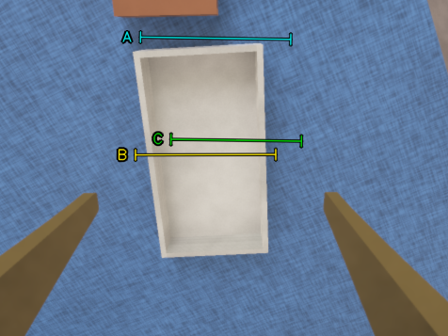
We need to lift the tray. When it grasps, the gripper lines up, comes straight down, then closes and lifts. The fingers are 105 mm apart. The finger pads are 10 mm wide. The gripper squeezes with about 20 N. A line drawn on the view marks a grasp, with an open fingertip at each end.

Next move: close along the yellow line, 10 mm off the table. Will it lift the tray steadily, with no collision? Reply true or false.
true
